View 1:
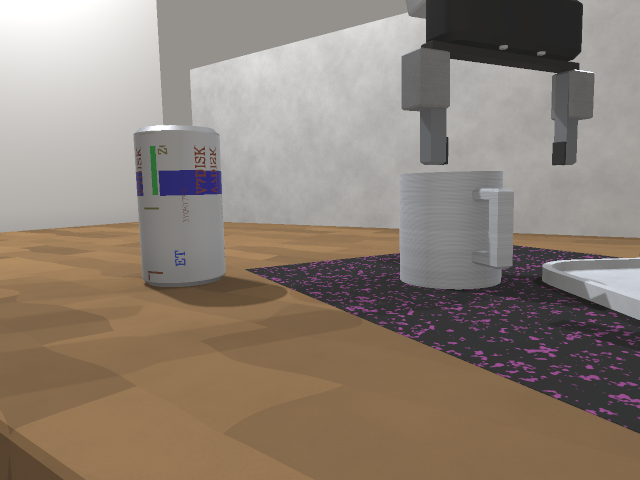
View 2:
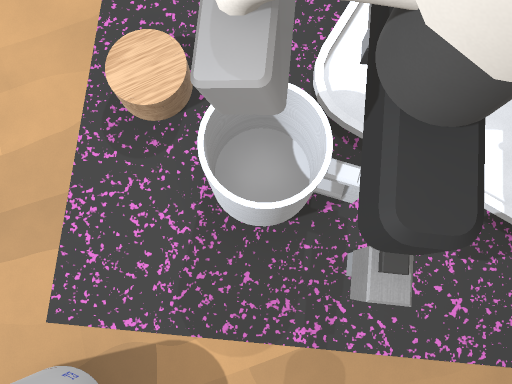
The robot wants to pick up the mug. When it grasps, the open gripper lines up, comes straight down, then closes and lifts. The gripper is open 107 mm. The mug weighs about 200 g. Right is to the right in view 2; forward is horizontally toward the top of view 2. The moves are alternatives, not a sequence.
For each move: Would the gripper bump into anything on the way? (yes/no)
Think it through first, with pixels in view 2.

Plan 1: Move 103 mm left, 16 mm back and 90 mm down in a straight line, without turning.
Path of the gripper's tip: (362, 154) to (195, 208)
Height above the table: 86 mm to -4 mm
After 67 mm, a finger hits the mug at (271, 95).
Answer: yes

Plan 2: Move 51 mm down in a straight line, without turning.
Path of the gripper's tip: (362, 154) to (344, 175)
Height above the table: 86 mm to 35 mm
Nothing is in the way.
Answer: no

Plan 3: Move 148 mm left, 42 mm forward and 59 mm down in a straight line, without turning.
Path of the gripper's tip: (362, 154) to (127, 118)
Height above the table: 86 mm to 27 mm
After 150 mm, a finger hits the wooden cylinder at (154, 48).
Answer: yes

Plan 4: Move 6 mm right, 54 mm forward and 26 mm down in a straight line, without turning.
Path of the gripper's tip: (362, 154) to (358, 82)
Height above the table: 86 mm to 60 mm
After 44 mm, a finger hits the mug at (362, 186).
Answer: yes
